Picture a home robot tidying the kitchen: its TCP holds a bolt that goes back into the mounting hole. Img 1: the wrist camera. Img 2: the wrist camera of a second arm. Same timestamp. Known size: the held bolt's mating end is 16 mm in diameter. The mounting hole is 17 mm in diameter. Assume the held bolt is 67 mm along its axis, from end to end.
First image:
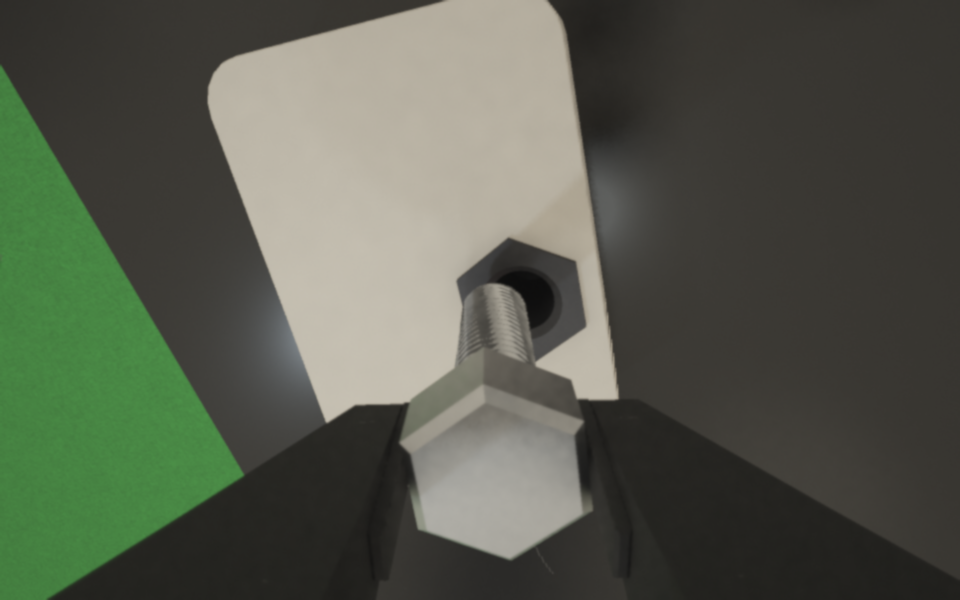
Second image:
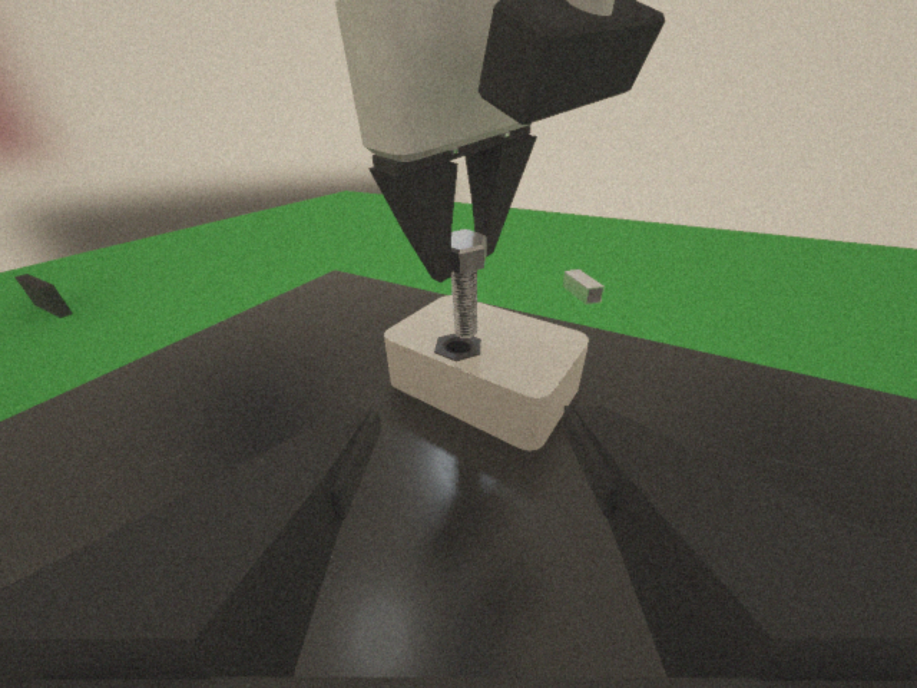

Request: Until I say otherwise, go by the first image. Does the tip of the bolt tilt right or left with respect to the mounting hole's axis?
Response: Left
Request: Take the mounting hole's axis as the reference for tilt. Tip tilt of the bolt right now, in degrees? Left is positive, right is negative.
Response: +6°
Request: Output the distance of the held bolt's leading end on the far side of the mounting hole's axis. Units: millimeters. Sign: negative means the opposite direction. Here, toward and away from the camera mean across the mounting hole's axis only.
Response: 0
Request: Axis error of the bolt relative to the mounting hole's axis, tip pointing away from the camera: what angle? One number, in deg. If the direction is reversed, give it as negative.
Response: 7
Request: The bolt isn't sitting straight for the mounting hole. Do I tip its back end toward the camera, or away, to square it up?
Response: Away
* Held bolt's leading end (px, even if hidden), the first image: [493, 312]
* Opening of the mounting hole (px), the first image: [521, 304]
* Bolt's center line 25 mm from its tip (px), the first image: [494, 355]
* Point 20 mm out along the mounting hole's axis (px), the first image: [513, 341]
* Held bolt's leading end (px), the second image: [465, 331]
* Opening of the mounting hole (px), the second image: [458, 344]
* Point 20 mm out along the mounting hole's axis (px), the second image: [457, 319]
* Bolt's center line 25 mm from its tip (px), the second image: [464, 301]
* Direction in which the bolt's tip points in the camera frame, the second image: [0.04, 0.74, 0.67]
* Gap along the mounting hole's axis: 9 mm
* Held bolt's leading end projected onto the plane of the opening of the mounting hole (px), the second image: [465, 342]
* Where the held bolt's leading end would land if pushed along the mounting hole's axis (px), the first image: [497, 298]
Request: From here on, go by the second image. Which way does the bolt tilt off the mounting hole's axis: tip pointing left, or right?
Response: Right
